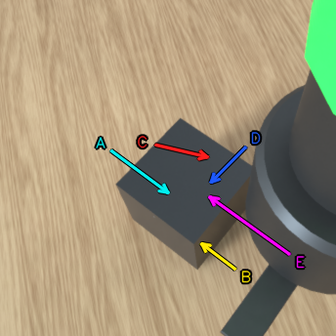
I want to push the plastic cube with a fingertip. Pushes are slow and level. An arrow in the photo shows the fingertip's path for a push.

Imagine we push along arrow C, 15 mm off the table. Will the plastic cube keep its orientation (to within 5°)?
No
